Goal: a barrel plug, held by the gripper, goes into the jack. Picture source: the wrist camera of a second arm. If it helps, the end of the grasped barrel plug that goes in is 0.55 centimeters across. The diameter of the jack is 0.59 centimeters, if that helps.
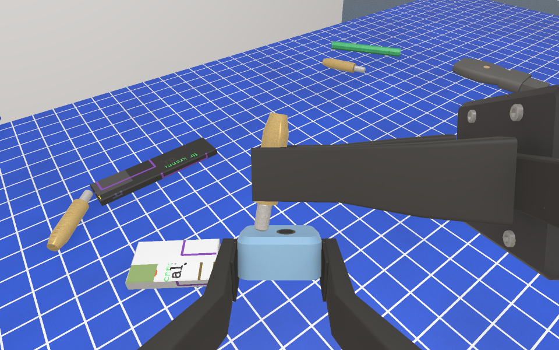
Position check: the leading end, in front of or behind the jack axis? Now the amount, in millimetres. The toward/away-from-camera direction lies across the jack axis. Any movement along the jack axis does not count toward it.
in front, 4.0 mm
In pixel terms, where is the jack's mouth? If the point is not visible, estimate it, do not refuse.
[286, 231]
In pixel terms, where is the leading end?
[260, 229]
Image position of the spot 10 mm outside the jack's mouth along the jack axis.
[286, 206]
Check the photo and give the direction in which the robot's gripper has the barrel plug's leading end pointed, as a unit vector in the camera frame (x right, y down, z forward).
[-0.16, 0.97, 0.16]
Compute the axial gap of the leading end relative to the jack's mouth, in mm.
2.0 mm
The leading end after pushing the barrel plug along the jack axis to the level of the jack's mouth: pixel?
[260, 234]
